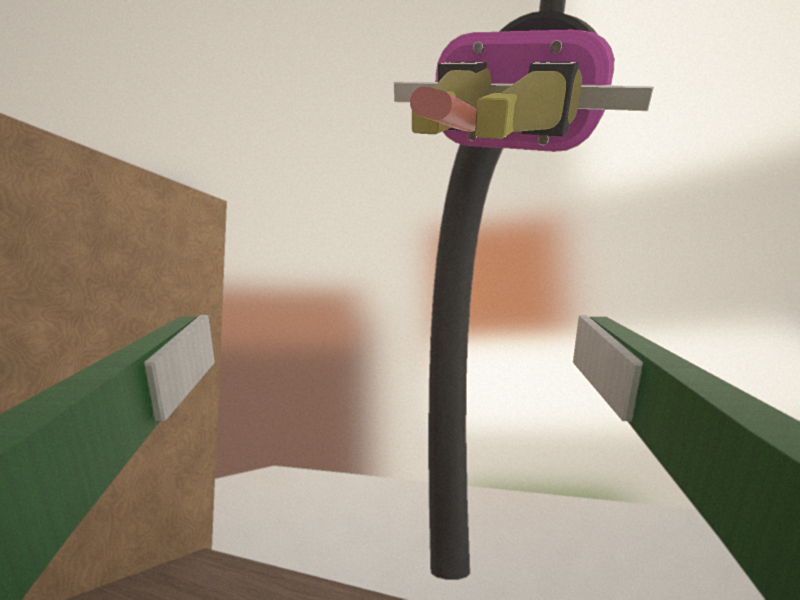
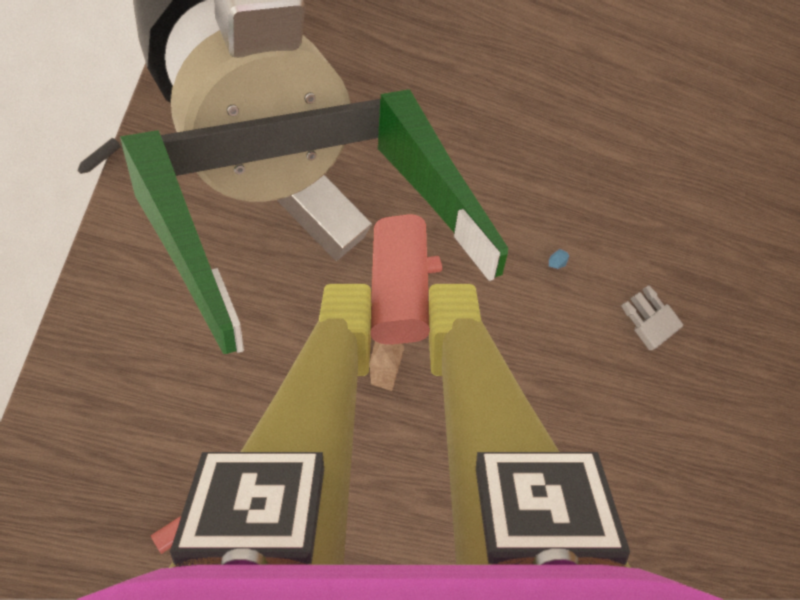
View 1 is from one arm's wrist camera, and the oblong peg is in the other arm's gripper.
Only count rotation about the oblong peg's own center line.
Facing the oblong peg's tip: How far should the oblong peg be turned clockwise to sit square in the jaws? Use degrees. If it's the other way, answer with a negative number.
-10
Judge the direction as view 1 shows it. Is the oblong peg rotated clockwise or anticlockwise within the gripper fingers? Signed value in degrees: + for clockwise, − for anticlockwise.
10
